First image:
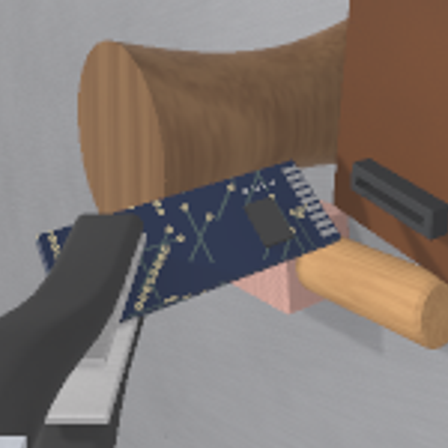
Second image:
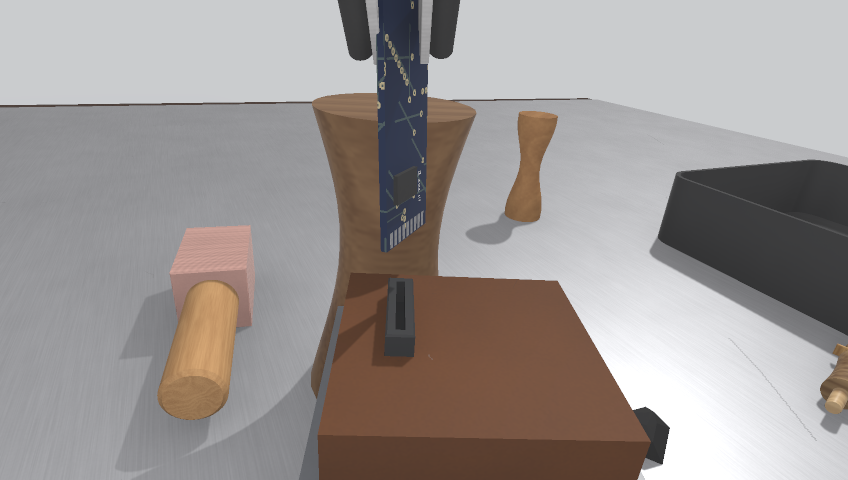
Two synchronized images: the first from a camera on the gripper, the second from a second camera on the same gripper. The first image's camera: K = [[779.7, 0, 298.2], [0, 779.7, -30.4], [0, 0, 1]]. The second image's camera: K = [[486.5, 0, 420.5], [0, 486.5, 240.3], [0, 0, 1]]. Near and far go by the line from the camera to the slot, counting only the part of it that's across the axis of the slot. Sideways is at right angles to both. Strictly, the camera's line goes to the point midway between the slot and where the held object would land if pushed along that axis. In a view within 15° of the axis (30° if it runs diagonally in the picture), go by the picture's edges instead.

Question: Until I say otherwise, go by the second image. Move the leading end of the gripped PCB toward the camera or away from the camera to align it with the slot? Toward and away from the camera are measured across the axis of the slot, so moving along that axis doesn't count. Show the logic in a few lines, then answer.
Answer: The second image: leading end at [404, 236], slot at [400, 303]
The first image: leading end at [315, 199], slot at [388, 200]
Let g be the gap along the axis, d the offset away from the second image's camera, and s the offset to the right in the second image
s ≈ 0.1 mm
In the second image it looks 15.5 mm out along the axis: 0.85 g + 0.53 d = 15.5
In the first image it looks -4.8 mm across the axis (down is positive): -0.62 d - 0.79 s = -4.8
Solving: g = 13.5 mm, d = 7.6 mm
Final answer: Toward
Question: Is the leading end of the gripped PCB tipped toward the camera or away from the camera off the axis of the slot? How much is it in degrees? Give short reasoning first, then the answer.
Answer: If it were straight, the gripped PCB would be seen about 66° from end-on
It's seen about 68° from end-on
Its back end leans 68 - 66 = 2° away from the camera, so its leading end points toward the camera
Final answer: 2° toward
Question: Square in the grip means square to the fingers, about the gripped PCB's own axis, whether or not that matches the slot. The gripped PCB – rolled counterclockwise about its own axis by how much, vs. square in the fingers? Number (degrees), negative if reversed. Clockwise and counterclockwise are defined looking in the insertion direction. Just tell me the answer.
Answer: -27
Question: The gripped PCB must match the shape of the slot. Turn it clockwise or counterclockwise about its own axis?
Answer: Counterclockwise
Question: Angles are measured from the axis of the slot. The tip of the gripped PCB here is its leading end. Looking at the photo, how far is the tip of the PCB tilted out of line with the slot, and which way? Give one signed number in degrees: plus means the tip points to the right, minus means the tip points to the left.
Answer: 3°
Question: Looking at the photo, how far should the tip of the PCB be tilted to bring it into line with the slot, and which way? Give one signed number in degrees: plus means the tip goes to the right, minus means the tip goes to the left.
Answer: -3°
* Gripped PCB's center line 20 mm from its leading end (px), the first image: [232, 227]
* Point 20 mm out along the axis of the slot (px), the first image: [313, 224]
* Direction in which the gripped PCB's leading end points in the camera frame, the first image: [0.82, -0.11, 0.56]
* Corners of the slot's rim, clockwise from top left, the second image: [396, 281], [405, 281], [405, 329], [395, 329]
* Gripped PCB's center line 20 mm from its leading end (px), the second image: [404, 152]
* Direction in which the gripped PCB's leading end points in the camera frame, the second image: [-0.01, 0.92, 0.39]
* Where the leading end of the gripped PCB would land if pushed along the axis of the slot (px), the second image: [402, 287]
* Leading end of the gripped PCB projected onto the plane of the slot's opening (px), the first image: [364, 183]
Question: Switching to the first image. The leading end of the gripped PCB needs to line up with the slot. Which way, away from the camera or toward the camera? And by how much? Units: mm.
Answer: 5.9 mm toward
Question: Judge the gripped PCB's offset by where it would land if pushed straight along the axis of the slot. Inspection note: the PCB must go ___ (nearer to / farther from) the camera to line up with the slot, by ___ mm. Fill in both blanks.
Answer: Nearer to, 5.9 mm
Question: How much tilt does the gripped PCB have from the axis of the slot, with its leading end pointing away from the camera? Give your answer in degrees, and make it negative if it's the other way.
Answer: -3
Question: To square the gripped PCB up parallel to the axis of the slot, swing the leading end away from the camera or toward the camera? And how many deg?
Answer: 3° away
